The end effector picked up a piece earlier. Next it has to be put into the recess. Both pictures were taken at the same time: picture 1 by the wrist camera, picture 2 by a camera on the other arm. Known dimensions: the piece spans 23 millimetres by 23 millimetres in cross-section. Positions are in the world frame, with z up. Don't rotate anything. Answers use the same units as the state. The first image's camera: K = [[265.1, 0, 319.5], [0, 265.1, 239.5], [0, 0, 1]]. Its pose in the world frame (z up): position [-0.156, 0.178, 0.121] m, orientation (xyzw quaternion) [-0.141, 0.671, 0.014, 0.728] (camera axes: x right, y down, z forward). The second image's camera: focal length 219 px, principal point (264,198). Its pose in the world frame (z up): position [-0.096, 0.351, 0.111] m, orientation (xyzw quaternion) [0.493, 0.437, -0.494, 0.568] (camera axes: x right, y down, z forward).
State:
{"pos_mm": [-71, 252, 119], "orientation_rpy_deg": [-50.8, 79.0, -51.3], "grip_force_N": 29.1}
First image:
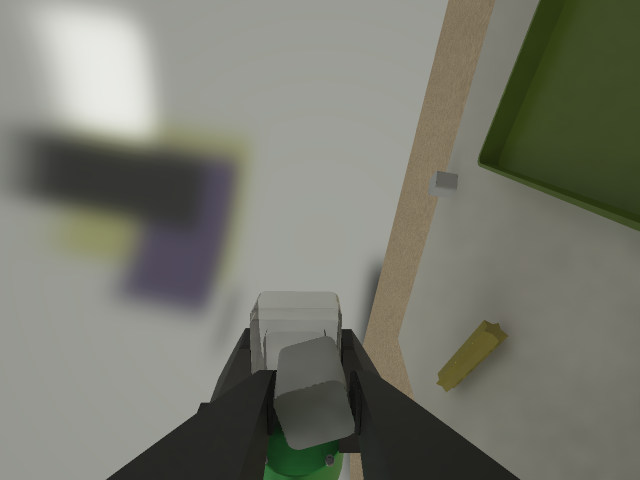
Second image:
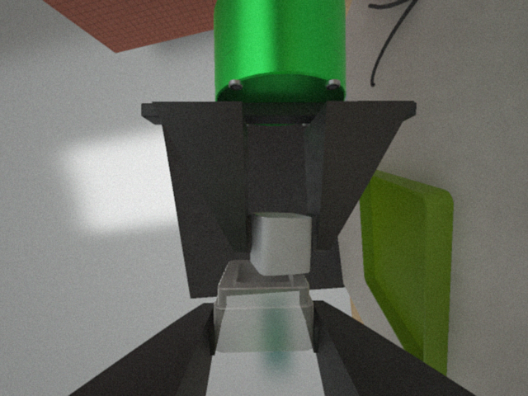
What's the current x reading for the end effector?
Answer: -71
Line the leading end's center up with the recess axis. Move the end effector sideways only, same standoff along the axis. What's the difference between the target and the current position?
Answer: [-1, 0, 7]
